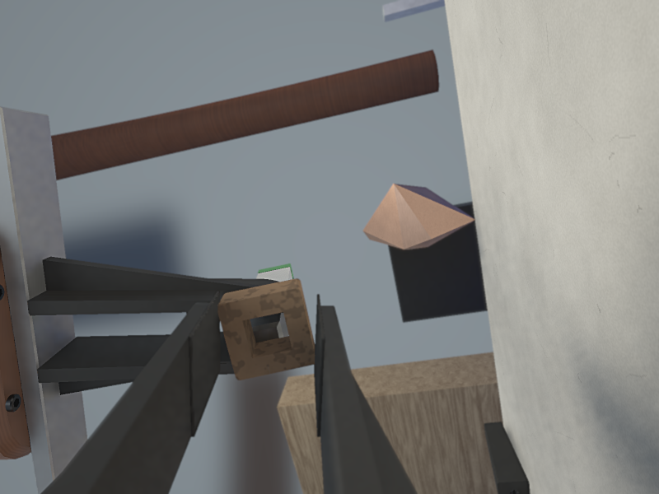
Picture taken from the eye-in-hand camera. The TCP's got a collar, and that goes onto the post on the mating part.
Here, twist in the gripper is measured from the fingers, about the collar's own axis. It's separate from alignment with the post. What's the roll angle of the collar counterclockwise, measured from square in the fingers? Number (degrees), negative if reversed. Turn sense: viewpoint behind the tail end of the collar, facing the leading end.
+14

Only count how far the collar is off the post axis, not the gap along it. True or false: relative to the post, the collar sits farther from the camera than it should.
False

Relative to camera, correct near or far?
Far

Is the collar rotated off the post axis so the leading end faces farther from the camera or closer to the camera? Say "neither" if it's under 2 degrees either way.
neither

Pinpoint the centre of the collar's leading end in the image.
[270, 321]

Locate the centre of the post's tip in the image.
[266, 342]

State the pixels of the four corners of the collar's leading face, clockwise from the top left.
[222, 293], [300, 277], [315, 348], [241, 364]

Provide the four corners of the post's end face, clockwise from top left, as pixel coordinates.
[249, 332], [276, 326], [282, 351], [256, 357]

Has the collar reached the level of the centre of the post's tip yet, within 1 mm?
Yes

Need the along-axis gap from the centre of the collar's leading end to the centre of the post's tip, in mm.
0.2 mm
